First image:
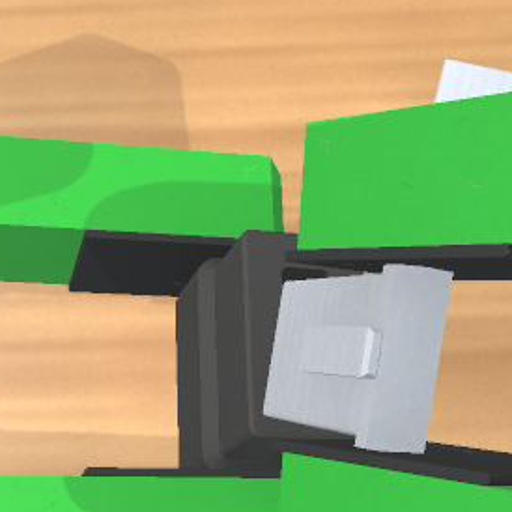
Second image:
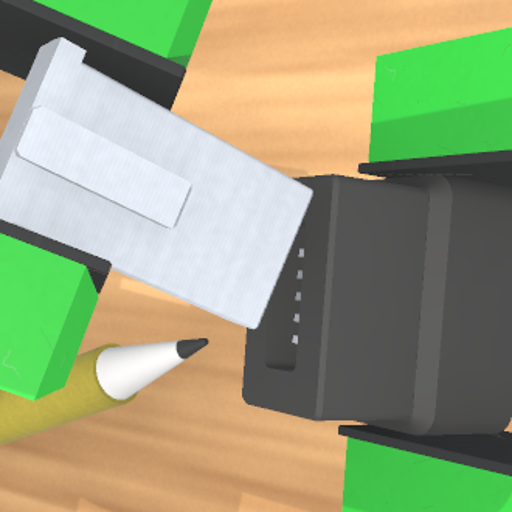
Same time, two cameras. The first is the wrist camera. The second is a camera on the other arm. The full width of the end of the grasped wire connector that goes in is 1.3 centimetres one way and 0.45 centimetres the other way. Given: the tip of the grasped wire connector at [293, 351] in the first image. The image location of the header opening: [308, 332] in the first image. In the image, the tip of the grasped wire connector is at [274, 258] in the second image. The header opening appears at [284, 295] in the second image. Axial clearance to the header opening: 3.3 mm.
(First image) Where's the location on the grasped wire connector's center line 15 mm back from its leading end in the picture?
[358, 356]

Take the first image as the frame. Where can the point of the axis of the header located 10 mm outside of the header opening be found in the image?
[345, 299]

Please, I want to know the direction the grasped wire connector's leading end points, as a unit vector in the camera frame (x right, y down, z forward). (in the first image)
[-0.32, -0.05, 0.95]

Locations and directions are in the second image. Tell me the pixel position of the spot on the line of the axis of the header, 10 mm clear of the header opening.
[188, 288]

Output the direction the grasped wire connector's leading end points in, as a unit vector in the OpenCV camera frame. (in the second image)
[0.77, 0.34, 0.53]

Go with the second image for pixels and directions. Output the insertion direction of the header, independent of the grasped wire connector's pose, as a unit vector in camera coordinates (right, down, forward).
[0.82, 0.03, 0.58]

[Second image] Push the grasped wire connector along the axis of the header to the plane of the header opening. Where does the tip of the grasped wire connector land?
[305, 261]

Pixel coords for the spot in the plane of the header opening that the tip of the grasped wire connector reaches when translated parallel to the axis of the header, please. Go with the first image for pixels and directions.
[282, 361]

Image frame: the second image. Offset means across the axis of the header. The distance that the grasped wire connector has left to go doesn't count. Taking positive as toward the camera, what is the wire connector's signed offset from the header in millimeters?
+2.8 mm

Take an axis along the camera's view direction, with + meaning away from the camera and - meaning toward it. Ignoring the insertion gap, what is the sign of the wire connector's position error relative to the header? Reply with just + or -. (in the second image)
-

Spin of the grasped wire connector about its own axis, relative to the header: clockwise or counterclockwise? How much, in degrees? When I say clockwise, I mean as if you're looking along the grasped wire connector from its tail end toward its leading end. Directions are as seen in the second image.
6 deg clockwise

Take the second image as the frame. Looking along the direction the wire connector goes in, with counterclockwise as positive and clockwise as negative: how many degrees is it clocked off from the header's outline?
-6°

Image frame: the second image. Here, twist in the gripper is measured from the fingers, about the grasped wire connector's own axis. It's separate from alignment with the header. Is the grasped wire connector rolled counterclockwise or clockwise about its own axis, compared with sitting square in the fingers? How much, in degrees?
6 deg clockwise

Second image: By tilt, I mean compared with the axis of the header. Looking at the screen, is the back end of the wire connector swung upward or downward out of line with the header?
upward

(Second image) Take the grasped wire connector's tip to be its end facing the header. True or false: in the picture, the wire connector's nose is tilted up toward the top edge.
False

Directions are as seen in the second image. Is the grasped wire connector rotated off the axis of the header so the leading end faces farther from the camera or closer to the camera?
Closer

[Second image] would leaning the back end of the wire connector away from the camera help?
no
